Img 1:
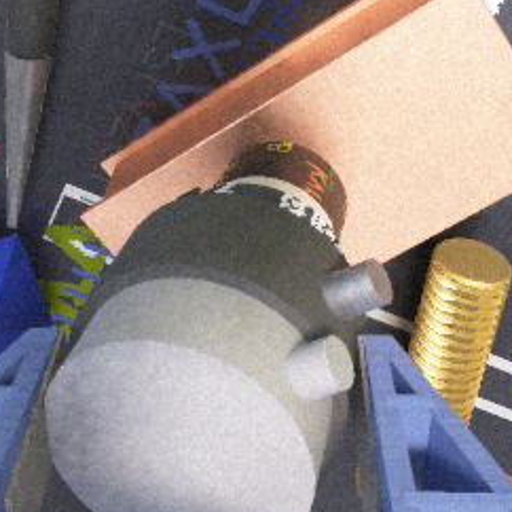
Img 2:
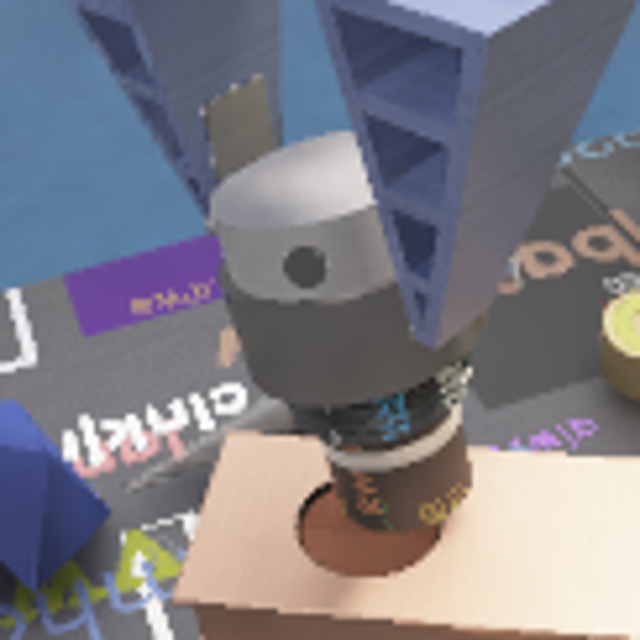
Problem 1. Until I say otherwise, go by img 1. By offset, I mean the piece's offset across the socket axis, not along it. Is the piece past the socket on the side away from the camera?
No
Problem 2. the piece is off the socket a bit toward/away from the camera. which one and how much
toward, 8.4 mm
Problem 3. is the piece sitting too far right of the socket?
yes
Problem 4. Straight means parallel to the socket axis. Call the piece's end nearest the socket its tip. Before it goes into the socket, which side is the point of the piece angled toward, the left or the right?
It's angled toward the right.
